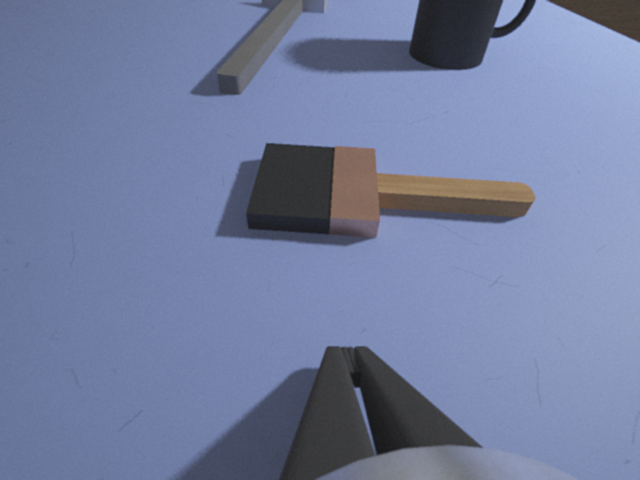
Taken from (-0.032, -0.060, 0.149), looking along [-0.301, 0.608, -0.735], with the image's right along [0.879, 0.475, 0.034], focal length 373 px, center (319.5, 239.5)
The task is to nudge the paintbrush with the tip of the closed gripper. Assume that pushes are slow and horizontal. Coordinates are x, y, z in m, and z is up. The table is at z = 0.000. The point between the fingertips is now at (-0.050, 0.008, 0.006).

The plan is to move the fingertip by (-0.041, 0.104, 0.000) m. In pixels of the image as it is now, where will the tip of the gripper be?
(360, 183)

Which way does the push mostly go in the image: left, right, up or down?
up

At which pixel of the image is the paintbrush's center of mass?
(359, 188)

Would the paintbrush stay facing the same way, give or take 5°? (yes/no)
yes
